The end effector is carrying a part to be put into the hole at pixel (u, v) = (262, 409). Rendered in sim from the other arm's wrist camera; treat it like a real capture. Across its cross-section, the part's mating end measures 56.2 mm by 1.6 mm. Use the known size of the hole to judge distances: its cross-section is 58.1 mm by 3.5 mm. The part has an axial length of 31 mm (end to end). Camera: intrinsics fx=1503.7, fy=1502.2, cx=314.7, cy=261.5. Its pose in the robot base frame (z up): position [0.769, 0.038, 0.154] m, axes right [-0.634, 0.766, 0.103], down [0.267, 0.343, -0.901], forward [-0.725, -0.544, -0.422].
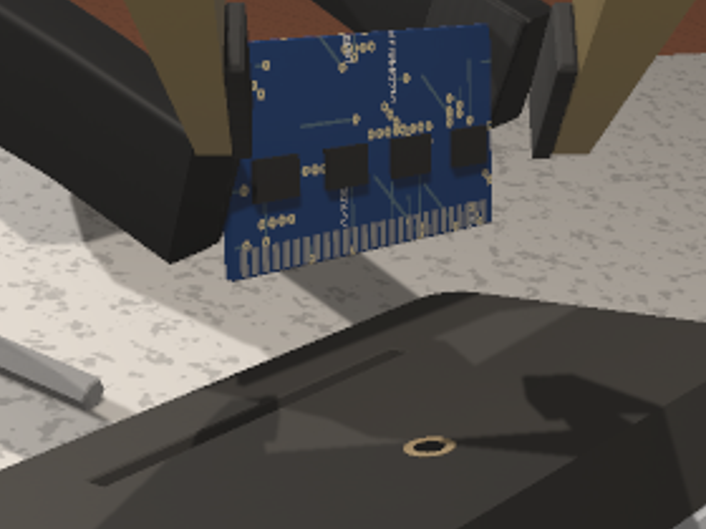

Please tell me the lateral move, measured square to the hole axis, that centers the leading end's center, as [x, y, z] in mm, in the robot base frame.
[25.2, -1.4, 0.1]

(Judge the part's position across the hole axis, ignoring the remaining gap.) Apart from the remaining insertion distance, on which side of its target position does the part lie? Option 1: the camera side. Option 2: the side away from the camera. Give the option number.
2

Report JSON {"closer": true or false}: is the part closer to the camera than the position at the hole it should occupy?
{"closer": false}

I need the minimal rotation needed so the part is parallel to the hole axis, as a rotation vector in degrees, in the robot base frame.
[1, 5, 1]

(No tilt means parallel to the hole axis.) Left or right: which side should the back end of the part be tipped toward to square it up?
Left

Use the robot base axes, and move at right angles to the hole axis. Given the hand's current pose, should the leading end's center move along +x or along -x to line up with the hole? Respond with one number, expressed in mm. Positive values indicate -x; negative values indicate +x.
-25.2

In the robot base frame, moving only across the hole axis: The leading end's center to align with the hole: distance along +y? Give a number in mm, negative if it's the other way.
-1.4

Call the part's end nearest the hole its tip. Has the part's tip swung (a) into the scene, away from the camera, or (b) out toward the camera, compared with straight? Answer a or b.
b

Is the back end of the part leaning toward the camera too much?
No

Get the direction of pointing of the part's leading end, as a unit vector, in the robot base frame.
[0.11, 0.26, -0.96]
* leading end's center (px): [370, 249]
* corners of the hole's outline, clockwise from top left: [86, 480], [390, 347], [408, 350], [104, 485]
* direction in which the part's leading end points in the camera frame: [0.03, 0.98, 0.19]
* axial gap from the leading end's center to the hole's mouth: 16.4 mm
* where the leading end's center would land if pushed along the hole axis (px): [381, 356]
